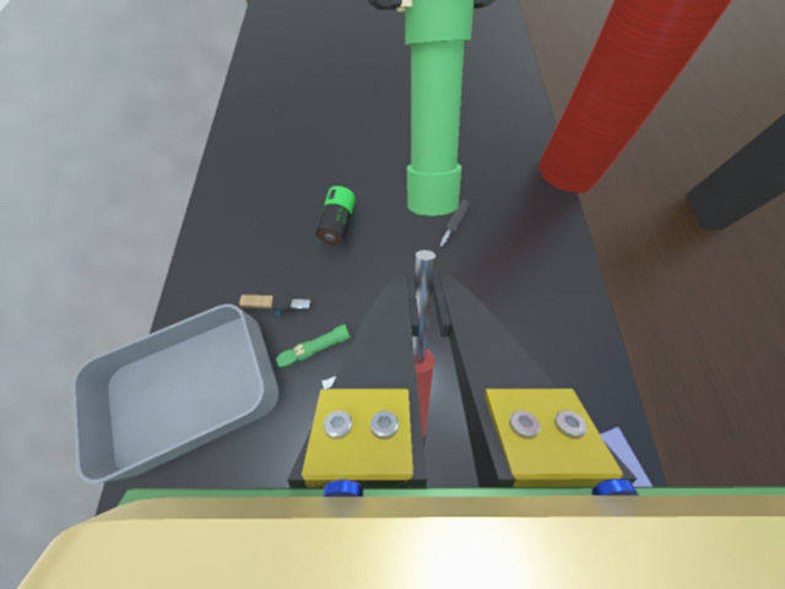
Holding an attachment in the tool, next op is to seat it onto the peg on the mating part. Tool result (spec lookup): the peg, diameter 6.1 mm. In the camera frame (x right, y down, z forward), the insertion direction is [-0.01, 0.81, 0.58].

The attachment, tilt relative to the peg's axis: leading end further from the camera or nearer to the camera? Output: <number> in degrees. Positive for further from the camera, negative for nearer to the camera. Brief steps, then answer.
If it were straight, the attachment would be seen about 70° from end-on
It's seen about 69° from end-on
Its tail end leans 70 - 69 = 1° nearer to the camera, so its leading end points further from the camera
Answer: 1
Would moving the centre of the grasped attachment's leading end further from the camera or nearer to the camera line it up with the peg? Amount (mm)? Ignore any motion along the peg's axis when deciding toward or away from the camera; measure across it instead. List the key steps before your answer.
Leading end at [432, 206], peg at [425, 255]
Gap along the axis ≈ 12.6 mm
Pushed straight on, it lands at [429, 242]
Its miss has a component of 12.5 px further from the camera
Scale that way ≈ 1.42 px/mm
Offset = 12.5 / 1.42 = 8.8 mm
Answer: Nearer, 8.8 mm
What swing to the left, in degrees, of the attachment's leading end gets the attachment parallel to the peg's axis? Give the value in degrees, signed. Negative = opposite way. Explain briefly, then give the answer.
Leading end at [432, 206]
30 mm back along its center line: [436, 93]
If it were straight, that would be at [442, 93]
The difference has a component of 6.1 px to the left
At about 3.9 px/mm, that's 6.1 / 3.9 = 1.6 mm
Its tail end leans asin(1.6 / 30) = 3° that way, so its leading end points to the right
Answer: 3
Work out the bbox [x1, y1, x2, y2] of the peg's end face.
[415, 250, 435, 259]
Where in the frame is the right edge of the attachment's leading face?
[458, 206]
